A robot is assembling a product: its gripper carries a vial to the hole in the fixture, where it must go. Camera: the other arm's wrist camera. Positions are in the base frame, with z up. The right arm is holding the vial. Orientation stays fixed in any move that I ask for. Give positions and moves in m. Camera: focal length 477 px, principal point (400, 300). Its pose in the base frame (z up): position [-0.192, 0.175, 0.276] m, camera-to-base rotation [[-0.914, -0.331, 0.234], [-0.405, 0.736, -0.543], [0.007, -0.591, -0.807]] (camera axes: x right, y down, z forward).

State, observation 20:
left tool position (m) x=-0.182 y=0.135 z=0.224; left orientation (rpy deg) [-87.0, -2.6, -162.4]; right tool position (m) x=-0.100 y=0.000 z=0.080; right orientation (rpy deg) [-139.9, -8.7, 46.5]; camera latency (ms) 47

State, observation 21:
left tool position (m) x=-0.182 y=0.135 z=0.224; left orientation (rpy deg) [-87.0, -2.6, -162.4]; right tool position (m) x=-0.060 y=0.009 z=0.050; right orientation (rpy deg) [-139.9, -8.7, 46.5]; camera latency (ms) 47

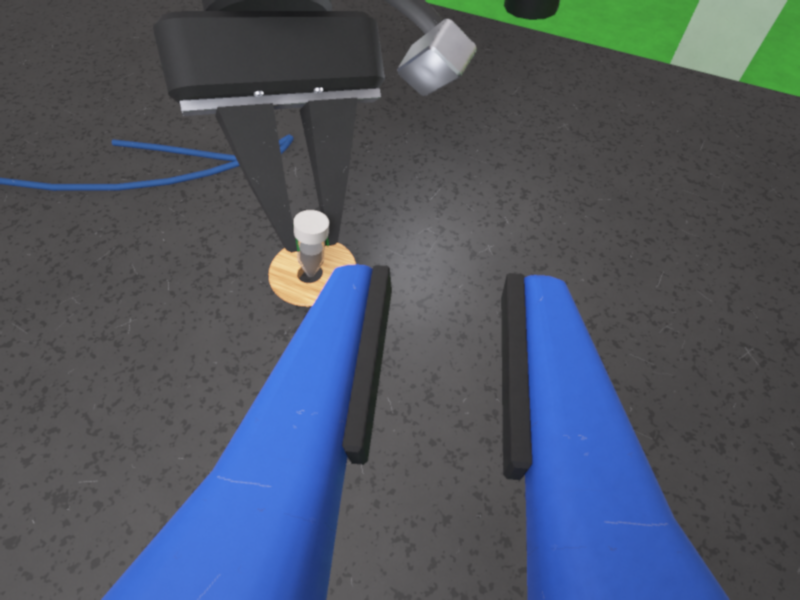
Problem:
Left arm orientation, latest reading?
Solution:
[-87.0, -2.6, -162.4]
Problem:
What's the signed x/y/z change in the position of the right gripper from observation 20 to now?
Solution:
x=0.040 y=0.009 z=-0.030
